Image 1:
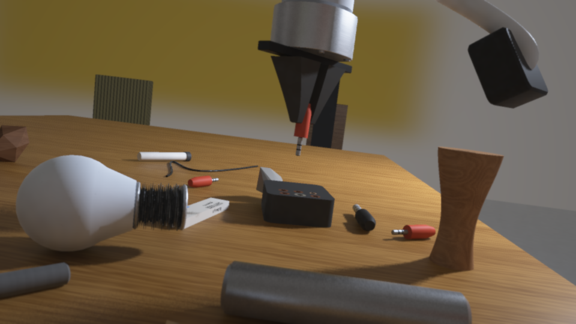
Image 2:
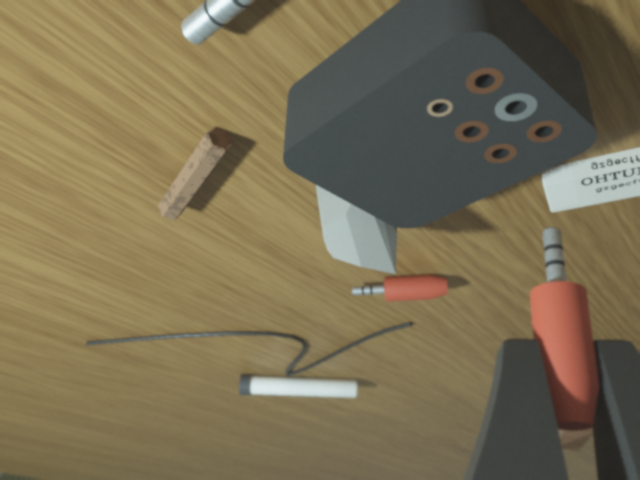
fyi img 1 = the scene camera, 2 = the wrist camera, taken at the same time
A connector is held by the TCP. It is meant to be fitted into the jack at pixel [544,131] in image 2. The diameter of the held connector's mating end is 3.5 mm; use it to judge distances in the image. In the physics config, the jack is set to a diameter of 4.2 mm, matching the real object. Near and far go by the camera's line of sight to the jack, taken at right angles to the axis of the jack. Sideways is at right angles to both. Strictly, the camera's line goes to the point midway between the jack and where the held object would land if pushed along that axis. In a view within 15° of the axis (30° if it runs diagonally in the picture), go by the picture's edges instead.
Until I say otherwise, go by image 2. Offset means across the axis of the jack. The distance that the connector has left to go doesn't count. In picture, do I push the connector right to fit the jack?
Yes

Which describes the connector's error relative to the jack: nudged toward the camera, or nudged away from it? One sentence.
It's nudged toward the camera.

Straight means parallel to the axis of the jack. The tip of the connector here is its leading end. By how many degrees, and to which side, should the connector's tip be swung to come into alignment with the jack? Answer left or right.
3 degrees, left

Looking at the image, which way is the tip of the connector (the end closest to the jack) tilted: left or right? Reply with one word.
right
